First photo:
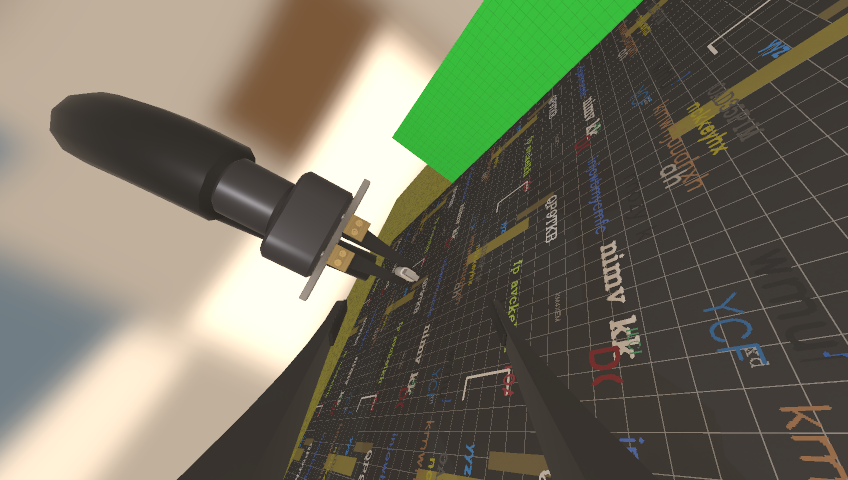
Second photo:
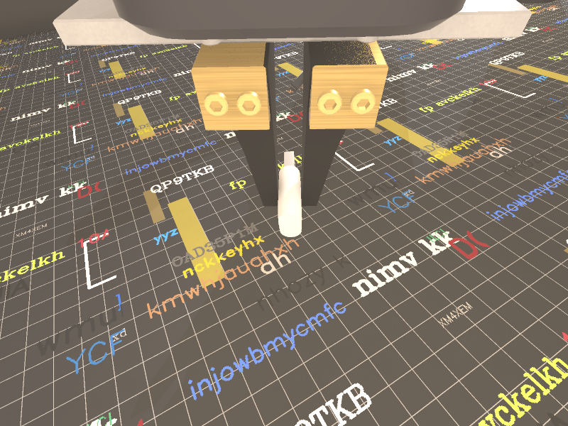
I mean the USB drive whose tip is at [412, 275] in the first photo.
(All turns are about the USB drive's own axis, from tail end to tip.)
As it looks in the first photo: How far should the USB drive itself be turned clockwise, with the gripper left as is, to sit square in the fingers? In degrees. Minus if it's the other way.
-5
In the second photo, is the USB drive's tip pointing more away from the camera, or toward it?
away
